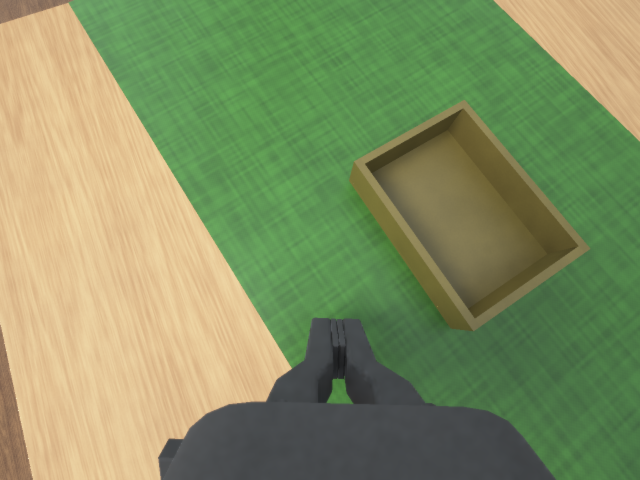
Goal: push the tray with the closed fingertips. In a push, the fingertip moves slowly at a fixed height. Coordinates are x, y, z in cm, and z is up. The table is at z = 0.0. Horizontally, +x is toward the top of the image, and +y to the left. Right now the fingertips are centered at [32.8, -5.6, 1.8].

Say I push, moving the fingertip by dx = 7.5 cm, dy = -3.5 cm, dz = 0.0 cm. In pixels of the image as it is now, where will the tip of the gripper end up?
[401, 184]

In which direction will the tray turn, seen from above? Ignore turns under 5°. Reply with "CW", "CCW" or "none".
CW
